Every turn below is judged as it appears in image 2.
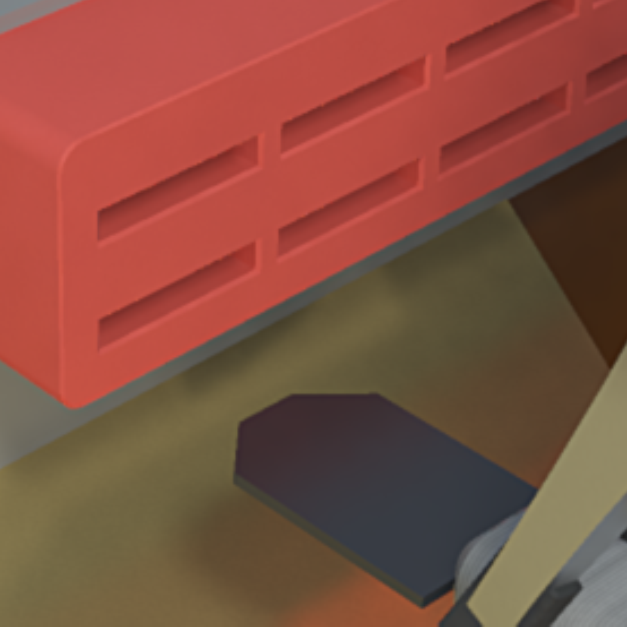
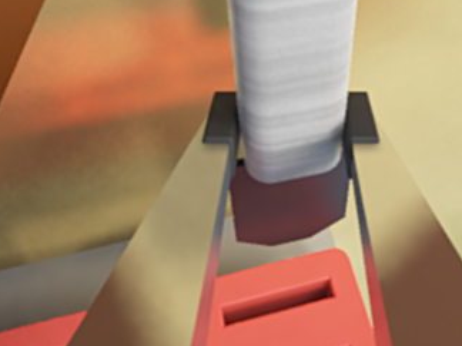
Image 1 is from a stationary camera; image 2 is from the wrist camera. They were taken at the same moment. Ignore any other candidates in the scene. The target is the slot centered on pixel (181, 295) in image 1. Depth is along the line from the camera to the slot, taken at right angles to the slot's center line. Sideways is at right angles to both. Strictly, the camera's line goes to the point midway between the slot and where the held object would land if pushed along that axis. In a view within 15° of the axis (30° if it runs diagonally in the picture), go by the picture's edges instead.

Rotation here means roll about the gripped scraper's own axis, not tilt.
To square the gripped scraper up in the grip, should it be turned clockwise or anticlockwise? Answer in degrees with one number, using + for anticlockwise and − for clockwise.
-13

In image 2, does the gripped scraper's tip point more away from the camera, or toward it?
away

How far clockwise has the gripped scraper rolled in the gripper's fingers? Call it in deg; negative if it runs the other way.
-13
